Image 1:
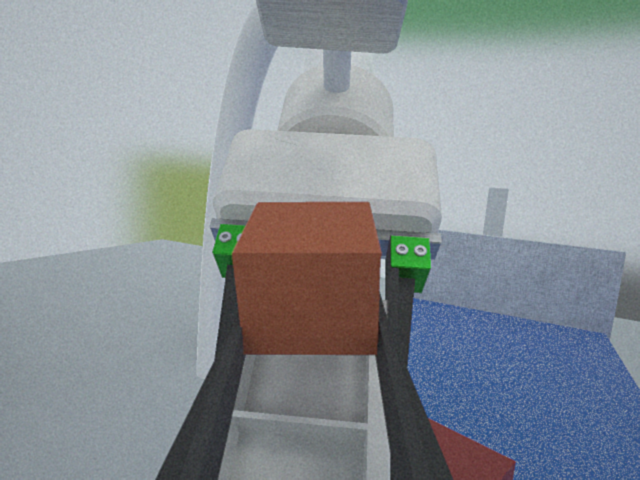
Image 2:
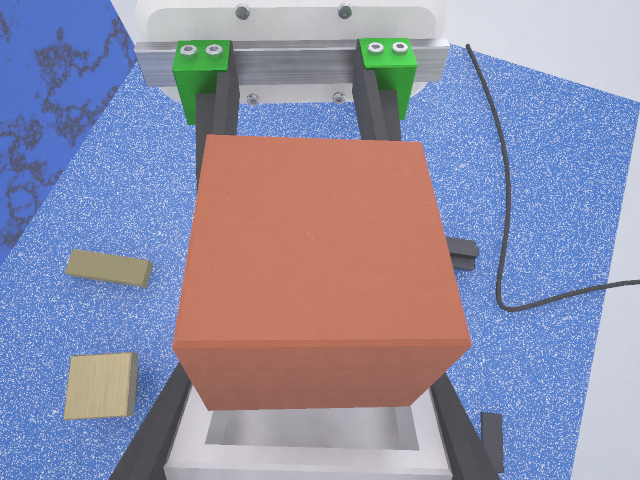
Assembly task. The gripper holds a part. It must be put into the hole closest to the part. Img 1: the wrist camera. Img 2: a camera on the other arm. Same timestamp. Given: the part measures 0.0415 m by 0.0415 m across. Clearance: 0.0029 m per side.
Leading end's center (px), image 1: [312, 318]
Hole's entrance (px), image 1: [307, 354]
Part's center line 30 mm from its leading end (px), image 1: [310, 241]
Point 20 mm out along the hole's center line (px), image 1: [306, 328]
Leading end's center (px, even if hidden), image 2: [308, 316]
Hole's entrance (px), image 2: [314, 364]
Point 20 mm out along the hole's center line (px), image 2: [316, 306]
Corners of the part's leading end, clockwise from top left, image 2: [228, 244], [381, 246], [404, 403], [212, 407]
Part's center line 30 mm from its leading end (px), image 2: [318, 245]
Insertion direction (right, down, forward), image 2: [-0.03, 0.85, 0.52]
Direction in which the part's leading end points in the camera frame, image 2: [-0.08, 0.57, 0.82]
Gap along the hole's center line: 20 mm
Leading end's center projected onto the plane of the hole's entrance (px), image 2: [306, 376]
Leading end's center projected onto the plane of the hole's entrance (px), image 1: [313, 345]
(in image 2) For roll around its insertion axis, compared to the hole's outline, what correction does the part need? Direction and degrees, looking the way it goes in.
Clockwise 4°
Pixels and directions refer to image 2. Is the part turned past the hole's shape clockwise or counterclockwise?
counterclockwise
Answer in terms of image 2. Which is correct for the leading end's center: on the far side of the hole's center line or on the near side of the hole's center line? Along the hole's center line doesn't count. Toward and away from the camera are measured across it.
Near side
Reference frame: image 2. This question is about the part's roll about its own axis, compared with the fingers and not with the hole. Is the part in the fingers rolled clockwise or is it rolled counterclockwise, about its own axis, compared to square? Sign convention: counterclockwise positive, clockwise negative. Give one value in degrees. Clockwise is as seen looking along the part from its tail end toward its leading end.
-2
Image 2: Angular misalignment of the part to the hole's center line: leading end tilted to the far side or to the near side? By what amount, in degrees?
Far side, 24°
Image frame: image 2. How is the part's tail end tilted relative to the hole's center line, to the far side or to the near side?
Near side
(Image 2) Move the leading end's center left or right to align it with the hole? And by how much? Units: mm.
Right, 2 mm
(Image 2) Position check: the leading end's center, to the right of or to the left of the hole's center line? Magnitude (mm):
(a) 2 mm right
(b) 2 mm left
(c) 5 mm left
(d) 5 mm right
b
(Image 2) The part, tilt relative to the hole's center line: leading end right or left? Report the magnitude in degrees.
Left, 3°
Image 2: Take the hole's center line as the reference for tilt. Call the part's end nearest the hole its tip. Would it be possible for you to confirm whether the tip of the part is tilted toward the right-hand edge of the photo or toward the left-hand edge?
It is tilted toward the left-hand edge.
